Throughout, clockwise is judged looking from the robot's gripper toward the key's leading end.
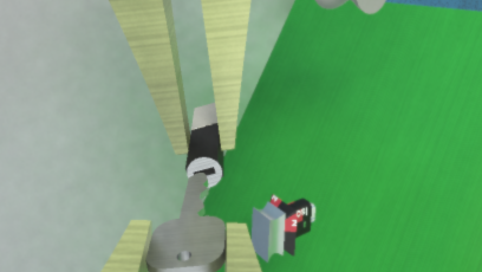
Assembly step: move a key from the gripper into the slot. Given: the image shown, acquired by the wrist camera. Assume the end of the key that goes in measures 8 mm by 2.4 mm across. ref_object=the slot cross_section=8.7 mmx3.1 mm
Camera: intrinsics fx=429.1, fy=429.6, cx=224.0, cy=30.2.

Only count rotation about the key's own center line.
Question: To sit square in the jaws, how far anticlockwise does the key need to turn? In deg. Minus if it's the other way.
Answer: -9
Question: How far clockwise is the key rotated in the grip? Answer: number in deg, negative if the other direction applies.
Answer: -9
